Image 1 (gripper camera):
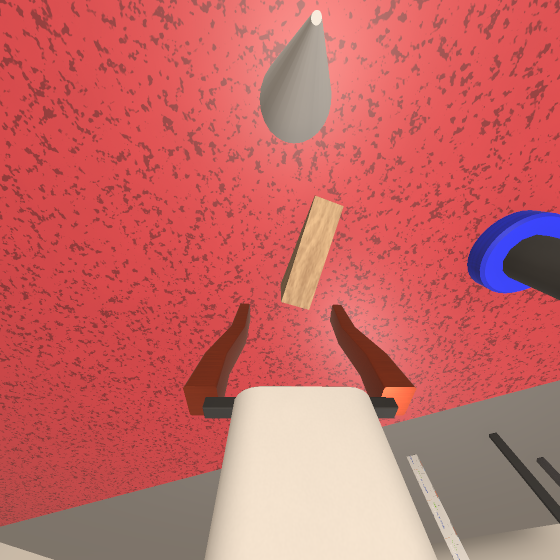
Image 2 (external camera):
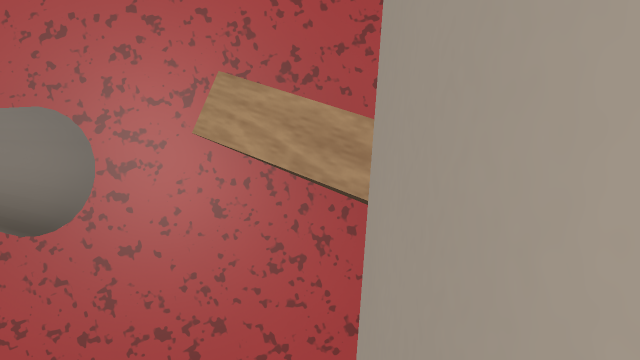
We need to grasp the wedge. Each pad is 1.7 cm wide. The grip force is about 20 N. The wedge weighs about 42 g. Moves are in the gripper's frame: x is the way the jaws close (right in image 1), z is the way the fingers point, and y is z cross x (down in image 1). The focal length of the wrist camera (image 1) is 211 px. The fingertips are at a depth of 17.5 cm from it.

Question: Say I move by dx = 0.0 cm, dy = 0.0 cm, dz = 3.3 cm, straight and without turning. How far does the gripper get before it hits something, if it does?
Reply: All the way

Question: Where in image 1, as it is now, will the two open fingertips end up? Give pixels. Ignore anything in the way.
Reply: (254, 292) and (323, 293)

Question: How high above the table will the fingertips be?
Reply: 4.7 cm

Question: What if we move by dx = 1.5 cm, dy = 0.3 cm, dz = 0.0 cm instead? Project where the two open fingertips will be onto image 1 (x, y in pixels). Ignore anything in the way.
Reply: (268, 315) and (348, 316)

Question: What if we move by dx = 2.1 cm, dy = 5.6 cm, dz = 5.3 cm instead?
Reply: (274, 326) and (331, 326)

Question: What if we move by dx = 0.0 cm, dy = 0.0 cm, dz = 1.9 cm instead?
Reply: (252, 299) and (326, 300)

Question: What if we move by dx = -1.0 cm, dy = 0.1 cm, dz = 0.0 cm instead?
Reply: (238, 312) and (319, 313)
